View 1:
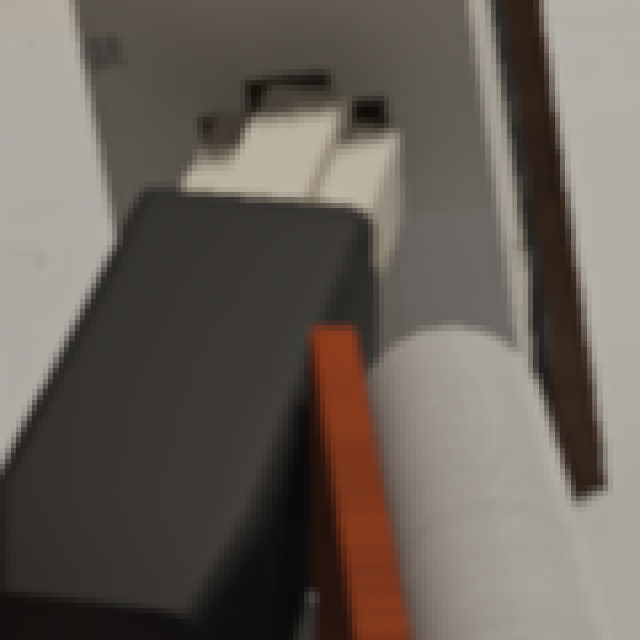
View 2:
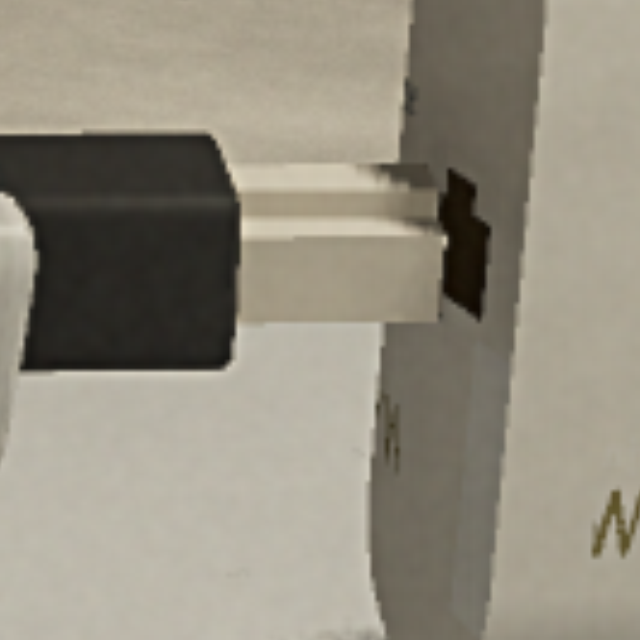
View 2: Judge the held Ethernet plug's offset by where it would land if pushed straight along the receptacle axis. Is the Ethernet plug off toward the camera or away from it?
toward
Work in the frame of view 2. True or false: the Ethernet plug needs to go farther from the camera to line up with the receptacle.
True
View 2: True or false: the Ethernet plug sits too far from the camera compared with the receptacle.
False
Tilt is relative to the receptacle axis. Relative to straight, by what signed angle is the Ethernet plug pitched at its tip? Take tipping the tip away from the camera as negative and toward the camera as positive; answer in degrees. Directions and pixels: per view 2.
+10°
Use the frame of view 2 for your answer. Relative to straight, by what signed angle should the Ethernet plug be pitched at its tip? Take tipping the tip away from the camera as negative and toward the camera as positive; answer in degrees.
-10°
